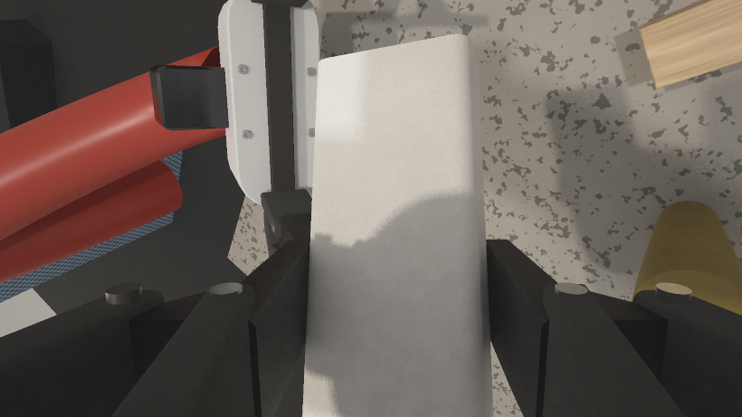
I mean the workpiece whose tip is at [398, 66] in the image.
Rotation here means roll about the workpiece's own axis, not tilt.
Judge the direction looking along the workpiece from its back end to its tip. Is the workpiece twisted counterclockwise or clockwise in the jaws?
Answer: Counterclockwise
